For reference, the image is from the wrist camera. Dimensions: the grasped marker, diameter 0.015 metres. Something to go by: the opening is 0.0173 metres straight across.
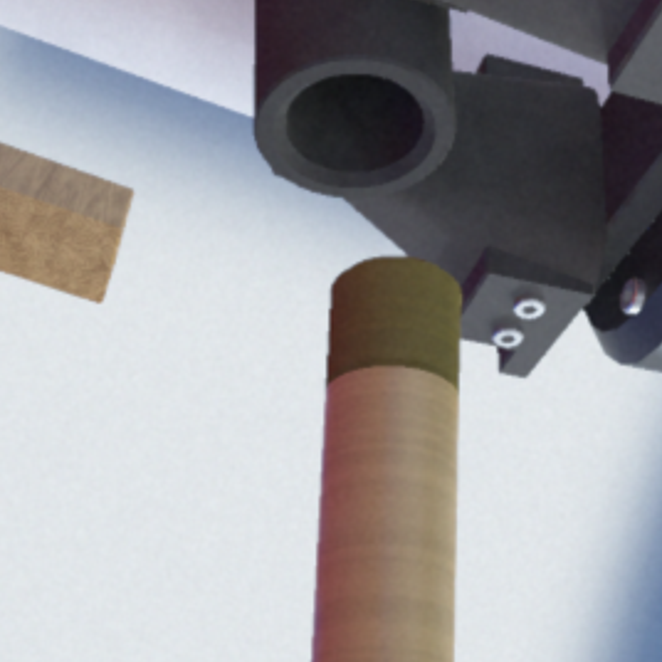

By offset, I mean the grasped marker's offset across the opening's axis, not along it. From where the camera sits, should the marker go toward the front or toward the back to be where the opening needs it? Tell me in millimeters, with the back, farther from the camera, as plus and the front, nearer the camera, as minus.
+2.7 mm

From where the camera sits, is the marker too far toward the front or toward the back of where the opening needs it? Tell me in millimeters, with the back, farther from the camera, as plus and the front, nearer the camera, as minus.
-2.7 mm

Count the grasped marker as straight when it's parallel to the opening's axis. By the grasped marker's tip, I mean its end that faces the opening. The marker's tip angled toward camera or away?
toward

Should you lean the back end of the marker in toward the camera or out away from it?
toward

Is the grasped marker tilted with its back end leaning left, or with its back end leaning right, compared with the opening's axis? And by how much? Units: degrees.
Left, 3°

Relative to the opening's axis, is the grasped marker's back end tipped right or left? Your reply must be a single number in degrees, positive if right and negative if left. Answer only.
-3

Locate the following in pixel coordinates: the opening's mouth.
(354, 134)

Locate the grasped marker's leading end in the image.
(395, 287)

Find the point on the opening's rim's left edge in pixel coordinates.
(284, 136)

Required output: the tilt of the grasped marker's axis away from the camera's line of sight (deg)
58°

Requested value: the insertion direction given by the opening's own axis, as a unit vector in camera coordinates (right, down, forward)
[-0.02, -0.94, 0.33]

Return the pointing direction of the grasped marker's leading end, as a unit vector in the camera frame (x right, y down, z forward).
[0.04, -0.96, 0.29]

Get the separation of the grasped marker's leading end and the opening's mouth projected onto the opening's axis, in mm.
24.1 mm

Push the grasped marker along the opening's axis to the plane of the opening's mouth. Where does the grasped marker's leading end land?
(390, 117)

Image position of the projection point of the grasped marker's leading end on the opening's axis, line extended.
(358, 301)

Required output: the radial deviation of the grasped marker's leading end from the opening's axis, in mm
5.2 mm
